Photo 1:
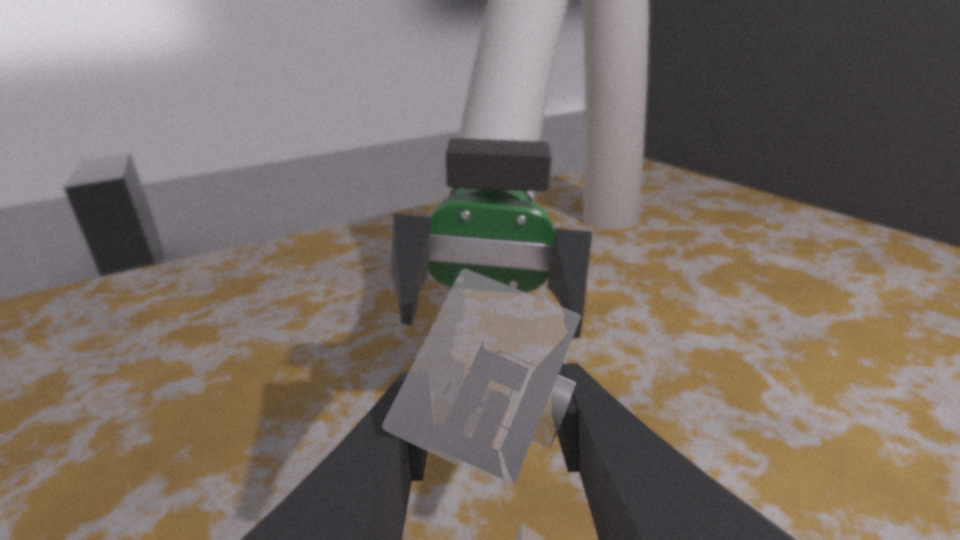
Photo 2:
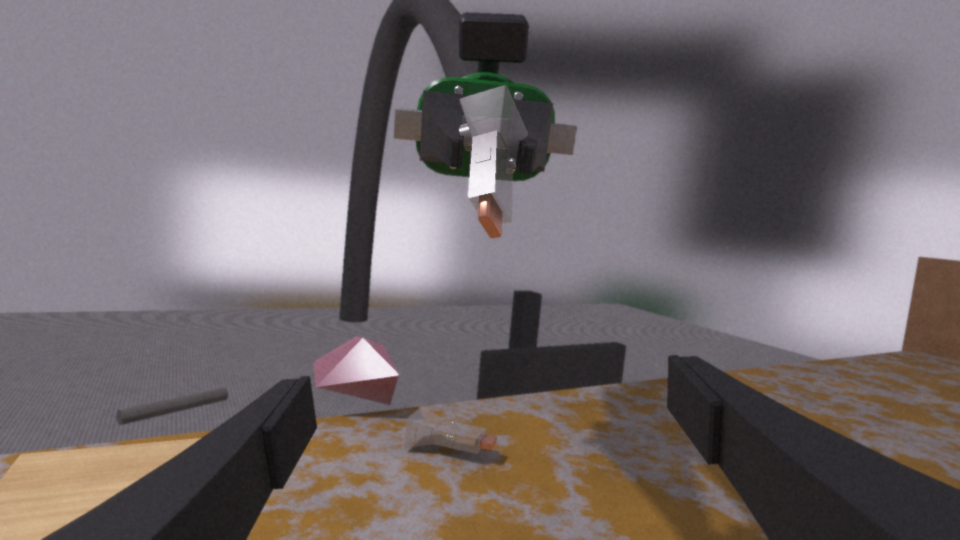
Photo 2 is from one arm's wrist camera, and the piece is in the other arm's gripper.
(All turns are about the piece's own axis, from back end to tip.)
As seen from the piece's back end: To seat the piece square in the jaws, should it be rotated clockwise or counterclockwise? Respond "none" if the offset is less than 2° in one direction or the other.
counterclockwise
